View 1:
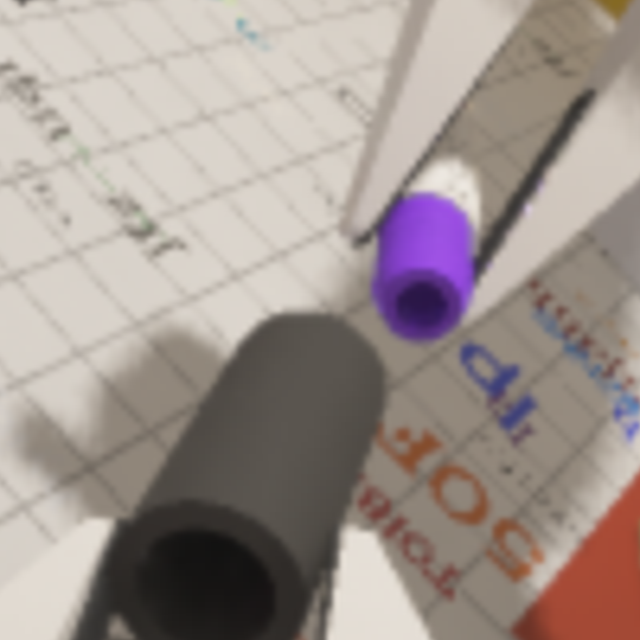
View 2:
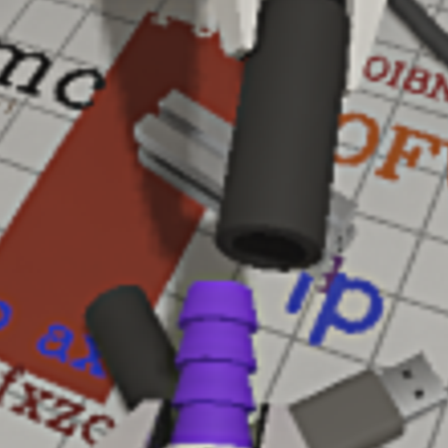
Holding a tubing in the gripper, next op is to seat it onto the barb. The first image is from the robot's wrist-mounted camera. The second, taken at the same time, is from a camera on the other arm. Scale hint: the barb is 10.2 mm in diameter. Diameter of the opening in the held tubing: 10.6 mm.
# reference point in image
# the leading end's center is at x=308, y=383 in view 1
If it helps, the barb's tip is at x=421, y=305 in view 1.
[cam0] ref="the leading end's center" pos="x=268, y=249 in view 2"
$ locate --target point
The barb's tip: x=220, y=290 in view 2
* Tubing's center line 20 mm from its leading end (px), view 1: x=262, y=478
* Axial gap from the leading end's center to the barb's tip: 9.2 mm
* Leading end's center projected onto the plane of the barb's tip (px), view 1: x=316, y=347
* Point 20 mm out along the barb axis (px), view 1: x=416, y=386
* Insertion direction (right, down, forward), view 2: [-0.01, 0.89, -0.45]
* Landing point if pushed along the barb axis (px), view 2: x=265, y=314

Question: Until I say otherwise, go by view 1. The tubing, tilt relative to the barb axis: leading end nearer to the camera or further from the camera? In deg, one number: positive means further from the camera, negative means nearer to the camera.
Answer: -1

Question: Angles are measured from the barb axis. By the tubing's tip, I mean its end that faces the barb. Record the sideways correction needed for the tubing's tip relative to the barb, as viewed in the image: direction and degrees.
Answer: Left, 6°

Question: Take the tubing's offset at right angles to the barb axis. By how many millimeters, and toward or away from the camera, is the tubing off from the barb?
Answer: 5.9 mm away from the camera.

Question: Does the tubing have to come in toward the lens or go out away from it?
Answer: in
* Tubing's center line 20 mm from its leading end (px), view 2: x=286, y=125
